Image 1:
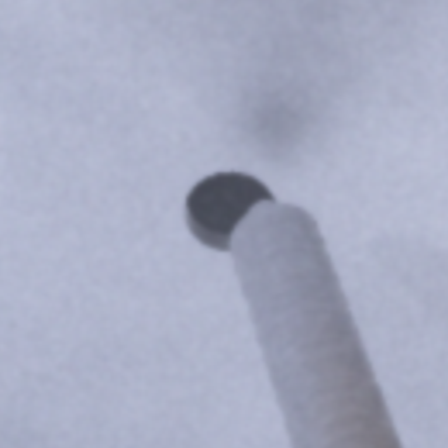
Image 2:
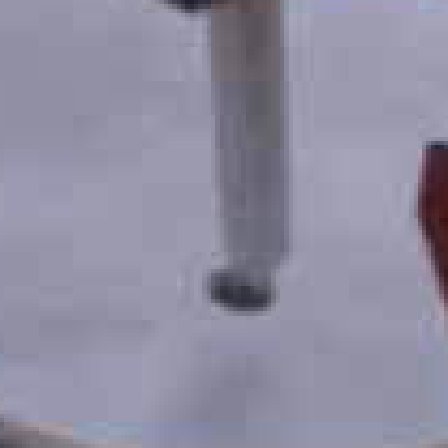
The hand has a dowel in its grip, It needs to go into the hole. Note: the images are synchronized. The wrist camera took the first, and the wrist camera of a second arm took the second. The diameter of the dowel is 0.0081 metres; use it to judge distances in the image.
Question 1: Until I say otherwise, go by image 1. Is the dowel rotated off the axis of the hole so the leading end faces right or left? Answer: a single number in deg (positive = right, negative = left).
-10
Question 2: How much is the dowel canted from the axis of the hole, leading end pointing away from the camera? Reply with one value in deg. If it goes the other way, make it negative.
-3
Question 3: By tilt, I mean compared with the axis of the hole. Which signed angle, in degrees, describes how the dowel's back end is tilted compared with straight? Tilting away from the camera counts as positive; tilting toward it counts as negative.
+3°
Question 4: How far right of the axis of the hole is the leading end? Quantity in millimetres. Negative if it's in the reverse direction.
3
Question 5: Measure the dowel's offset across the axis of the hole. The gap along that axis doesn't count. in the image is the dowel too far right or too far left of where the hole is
too far right
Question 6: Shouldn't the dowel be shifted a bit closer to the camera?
No
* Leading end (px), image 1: (265, 212)
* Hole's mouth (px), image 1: (230, 212)
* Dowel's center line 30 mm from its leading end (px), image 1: (335, 415)
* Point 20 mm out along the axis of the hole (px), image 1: (229, 330)
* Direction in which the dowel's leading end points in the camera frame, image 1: [-0.26, -0.59, 0.77]
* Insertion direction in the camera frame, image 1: [-0.08, -0.56, 0.83]
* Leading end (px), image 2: (258, 272)
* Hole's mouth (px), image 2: (241, 288)
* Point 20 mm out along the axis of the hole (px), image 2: (260, 161)
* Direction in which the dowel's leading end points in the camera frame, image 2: [0.13, 0.78, 0.62]
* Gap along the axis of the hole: 7 mm
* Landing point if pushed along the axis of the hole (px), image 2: (251, 316)
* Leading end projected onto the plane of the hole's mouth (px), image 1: (264, 173)
